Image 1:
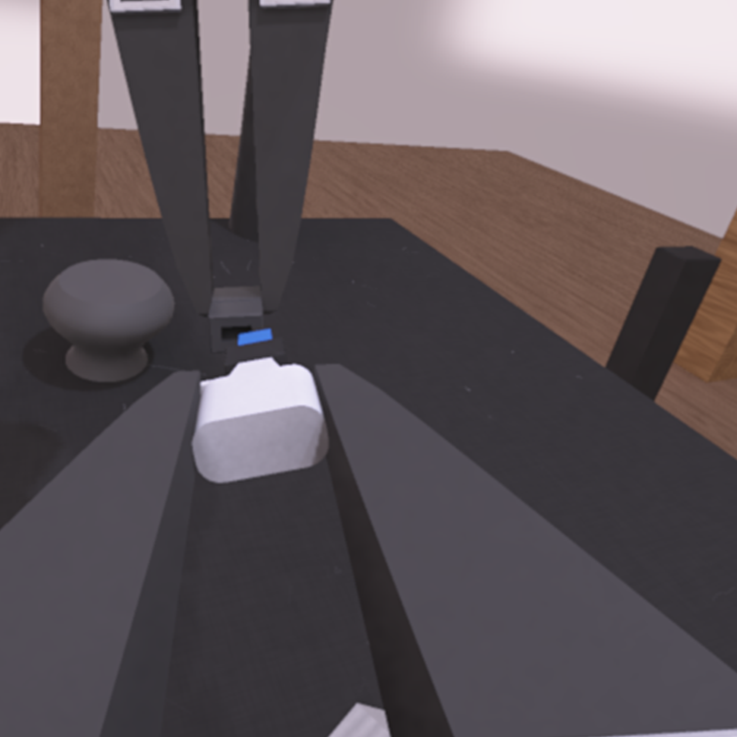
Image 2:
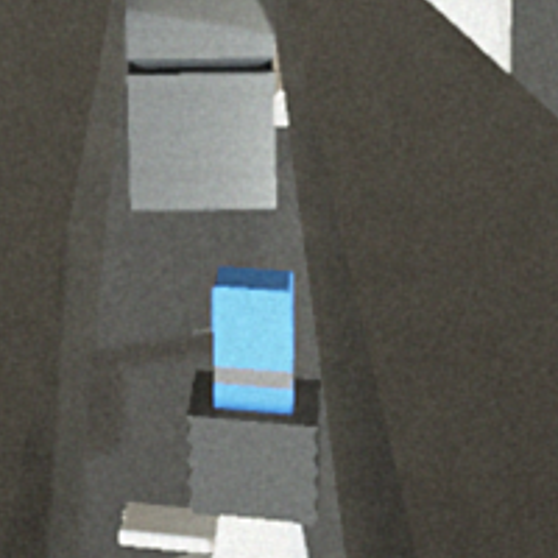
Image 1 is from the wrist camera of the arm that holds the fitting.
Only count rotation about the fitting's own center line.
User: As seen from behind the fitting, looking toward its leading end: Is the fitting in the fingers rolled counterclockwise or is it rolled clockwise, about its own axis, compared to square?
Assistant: counterclockwise
